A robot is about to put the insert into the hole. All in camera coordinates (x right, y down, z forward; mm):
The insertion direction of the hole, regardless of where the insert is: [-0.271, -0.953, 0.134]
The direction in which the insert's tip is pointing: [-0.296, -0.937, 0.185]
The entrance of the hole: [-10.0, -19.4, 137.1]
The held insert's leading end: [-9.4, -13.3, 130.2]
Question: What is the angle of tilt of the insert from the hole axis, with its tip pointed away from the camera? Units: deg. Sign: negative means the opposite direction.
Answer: 3
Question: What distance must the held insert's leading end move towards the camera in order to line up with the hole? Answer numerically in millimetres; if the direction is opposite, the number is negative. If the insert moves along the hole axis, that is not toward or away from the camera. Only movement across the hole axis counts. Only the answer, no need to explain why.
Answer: -6.0
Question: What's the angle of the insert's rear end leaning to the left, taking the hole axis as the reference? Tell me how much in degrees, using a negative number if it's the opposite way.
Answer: -2
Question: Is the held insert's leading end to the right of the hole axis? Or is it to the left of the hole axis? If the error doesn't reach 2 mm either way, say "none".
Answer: none
